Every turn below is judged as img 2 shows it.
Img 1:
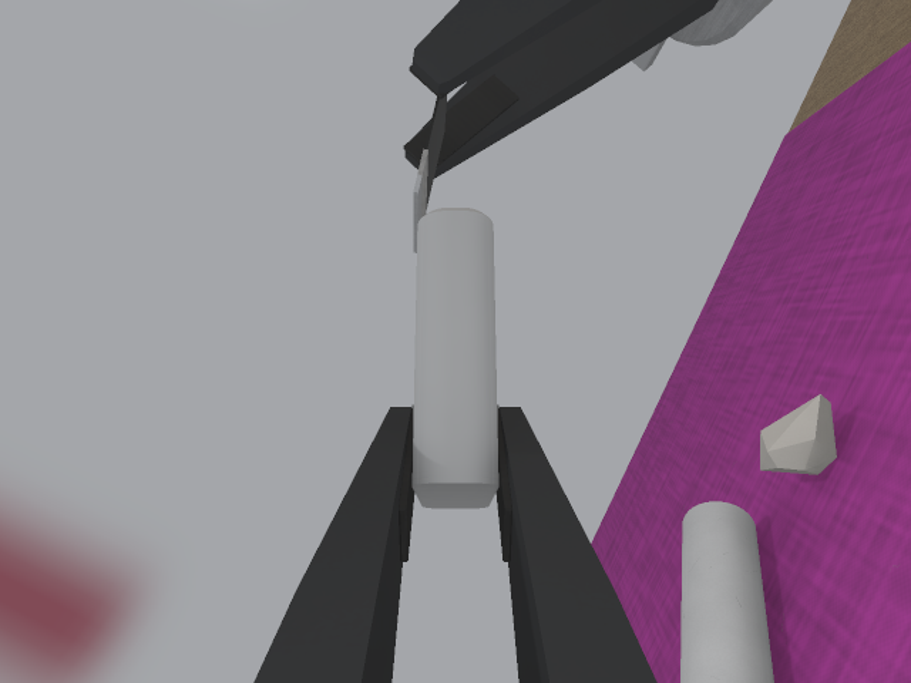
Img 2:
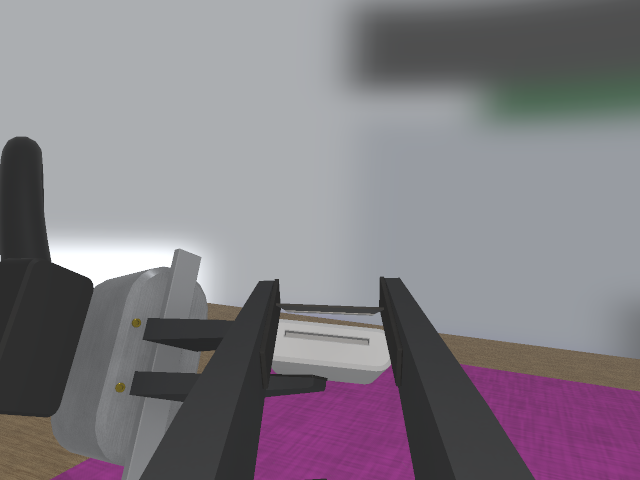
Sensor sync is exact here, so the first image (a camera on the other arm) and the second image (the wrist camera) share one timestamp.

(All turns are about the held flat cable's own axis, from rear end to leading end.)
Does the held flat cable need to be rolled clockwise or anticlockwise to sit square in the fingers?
anticlockwise
